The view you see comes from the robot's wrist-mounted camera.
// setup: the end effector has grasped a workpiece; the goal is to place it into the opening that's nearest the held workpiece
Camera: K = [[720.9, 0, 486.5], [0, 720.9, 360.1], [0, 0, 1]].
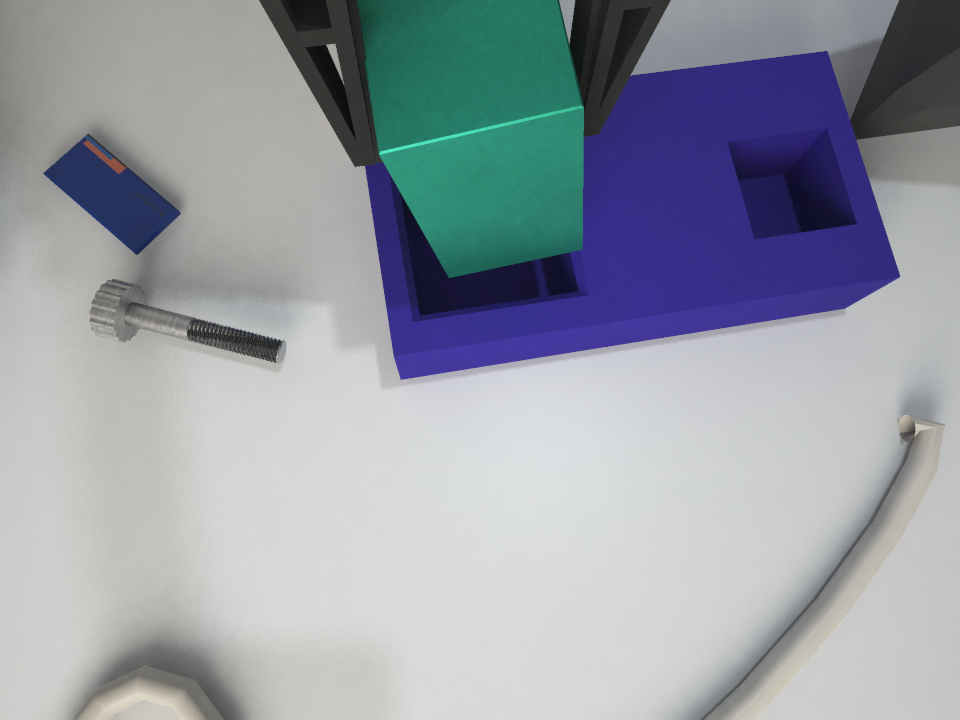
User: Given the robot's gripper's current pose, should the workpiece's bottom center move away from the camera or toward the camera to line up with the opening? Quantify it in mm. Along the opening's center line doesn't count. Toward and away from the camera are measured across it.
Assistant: Toward, 2.7 mm

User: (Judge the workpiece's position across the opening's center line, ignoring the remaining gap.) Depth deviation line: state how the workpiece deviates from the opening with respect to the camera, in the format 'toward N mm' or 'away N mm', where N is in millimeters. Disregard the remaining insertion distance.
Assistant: away 2.7 mm

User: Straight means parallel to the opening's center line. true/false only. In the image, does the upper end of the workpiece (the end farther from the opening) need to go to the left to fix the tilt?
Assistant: false

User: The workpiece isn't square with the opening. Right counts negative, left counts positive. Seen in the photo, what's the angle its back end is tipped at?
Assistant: 10°

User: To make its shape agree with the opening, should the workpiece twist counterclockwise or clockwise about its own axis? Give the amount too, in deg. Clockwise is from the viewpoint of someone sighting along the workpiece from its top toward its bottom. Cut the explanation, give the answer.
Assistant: 0°

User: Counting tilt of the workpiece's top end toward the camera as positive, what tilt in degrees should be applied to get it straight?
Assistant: -3°

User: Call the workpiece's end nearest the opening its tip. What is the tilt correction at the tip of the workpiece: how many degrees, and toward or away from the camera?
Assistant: 3° toward the camera

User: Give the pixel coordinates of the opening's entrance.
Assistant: (486, 225)

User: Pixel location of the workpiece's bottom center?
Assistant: (503, 202)

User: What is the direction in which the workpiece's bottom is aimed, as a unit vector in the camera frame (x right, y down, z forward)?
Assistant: [0.13, 0.20, 0.97]

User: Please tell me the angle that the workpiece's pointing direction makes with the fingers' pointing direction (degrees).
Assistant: 17°

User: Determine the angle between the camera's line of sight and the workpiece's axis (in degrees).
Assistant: 25°

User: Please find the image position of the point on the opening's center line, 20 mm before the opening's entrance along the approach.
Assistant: (491, 185)

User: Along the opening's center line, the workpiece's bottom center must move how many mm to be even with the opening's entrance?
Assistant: 7.7 mm

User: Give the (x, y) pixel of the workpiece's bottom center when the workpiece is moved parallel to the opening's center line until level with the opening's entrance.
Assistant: (500, 217)

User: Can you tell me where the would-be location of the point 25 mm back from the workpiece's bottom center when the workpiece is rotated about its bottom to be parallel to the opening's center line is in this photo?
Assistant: (513, 142)
